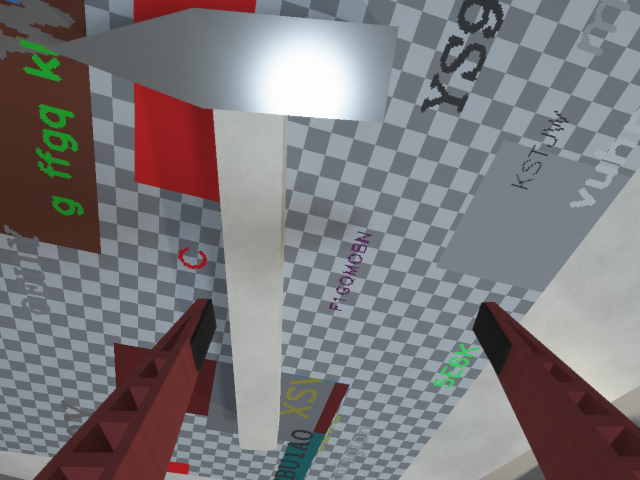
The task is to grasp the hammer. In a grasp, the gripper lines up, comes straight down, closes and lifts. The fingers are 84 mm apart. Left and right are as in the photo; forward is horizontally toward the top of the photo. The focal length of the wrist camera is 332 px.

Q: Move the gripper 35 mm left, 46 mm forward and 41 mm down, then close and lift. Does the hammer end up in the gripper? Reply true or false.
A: true
